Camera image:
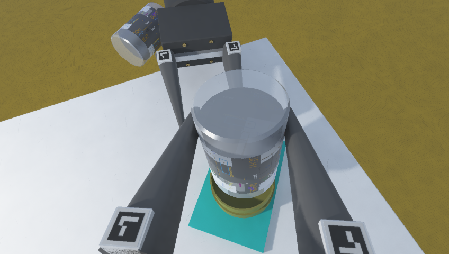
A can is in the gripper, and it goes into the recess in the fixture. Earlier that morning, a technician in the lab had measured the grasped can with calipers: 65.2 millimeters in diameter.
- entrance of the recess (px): [242, 176]
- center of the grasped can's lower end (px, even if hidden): [243, 167]
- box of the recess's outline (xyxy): [211, 148, 273, 208]
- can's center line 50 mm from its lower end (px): [242, 141]
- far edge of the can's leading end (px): [242, 142]
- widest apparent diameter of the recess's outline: 62 px
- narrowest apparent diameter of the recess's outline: 60 px
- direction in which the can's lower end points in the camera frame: [0.10, 0.59, 0.80]
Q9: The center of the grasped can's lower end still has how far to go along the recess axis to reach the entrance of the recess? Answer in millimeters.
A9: Unclear at this size: about 4 to 29 mm. A closer look would help.
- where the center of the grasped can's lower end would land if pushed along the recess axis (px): [243, 173]
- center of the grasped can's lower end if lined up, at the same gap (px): [241, 170]
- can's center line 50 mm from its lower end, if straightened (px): [243, 146]
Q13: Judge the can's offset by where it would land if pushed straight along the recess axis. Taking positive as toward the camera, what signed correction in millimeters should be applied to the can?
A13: +3 mm
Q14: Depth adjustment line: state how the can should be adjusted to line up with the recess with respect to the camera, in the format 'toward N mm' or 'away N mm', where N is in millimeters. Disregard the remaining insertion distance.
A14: toward 3 mm
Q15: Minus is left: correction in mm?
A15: -2 mm
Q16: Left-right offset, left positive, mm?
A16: -2 mm
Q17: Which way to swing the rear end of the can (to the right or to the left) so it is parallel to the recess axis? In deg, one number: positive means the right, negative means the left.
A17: 1
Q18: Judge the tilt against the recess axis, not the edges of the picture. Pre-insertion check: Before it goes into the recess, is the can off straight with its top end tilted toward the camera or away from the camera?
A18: Its top end is tilted 6° away from the camera.
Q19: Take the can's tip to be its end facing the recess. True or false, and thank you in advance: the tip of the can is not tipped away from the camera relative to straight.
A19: True
